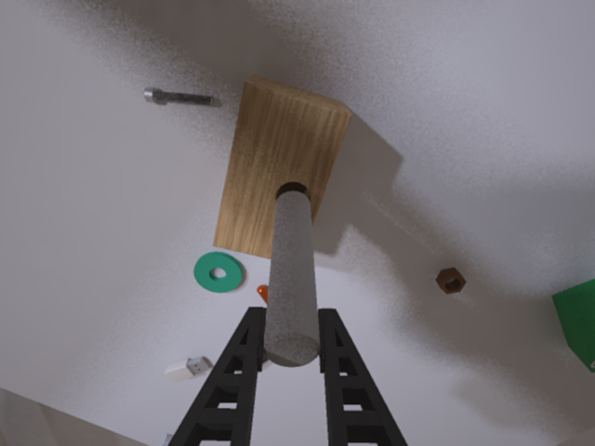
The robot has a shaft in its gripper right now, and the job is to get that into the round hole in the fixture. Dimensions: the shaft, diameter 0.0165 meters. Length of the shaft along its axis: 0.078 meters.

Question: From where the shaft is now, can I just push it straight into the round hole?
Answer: Not yet. Swing the shaft's back end 7° closer to the camera, pivoting on its tip. Then push it straight in.
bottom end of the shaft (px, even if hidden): (292, 204)
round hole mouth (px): (293, 197)
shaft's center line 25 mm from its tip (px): (292, 237)
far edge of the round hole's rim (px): (292, 213)
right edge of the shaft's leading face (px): (308, 205)
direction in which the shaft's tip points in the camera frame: [-0.01, -0.58, 0.81]
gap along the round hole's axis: 8.2 mm
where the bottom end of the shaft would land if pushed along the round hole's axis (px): (293, 197)
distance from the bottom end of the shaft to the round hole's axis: 0.1 mm
